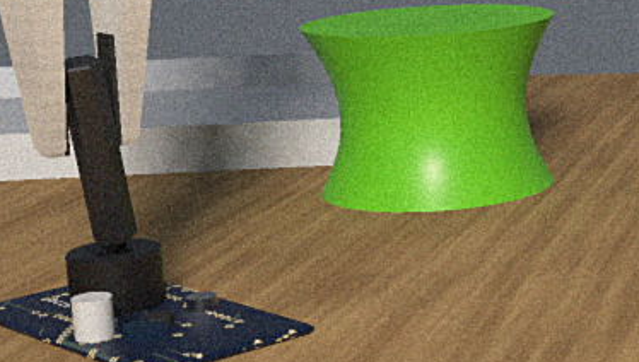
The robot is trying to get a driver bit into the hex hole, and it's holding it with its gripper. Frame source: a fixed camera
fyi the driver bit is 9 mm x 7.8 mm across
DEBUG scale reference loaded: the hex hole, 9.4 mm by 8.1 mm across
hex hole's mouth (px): (113, 249)
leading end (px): (116, 238)
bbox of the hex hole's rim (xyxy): [91, 244, 135, 254]
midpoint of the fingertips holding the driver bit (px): (87, 149)
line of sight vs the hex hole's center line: 77.1°
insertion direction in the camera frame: [0.05, 0.98, 0.17]
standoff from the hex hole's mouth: 2 mm
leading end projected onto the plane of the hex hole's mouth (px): (117, 248)

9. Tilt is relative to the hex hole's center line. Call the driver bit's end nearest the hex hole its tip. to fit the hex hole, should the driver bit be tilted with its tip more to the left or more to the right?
left

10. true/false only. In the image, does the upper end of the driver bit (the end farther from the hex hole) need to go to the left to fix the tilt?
false

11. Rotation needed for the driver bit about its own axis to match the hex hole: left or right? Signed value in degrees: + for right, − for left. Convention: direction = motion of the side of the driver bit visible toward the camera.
-0.4

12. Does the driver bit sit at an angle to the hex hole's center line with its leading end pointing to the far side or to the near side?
far side

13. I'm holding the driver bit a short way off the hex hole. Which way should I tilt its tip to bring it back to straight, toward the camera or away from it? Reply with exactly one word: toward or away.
toward
